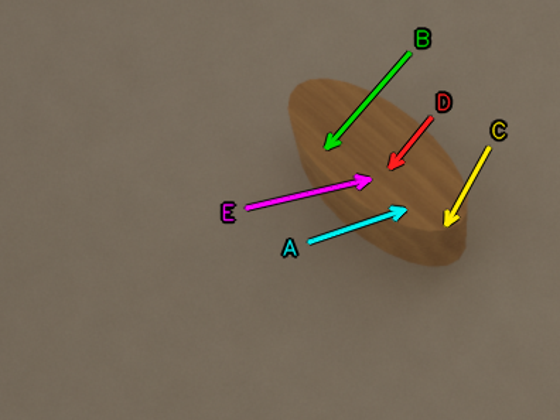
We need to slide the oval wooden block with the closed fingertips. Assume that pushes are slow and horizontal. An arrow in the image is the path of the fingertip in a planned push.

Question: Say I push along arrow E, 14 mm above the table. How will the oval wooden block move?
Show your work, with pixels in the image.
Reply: The push goes from (247, 207) to (368, 179).
In the image, it goes mostly right.
The center of mass is at (377, 171). Projected to the push's height, it's at (378, 175).
The push's line passes through the center of mass.
Pushing right, through the center of mass, slides it with almost no turn.
Answer: It slides along with almost no turn.
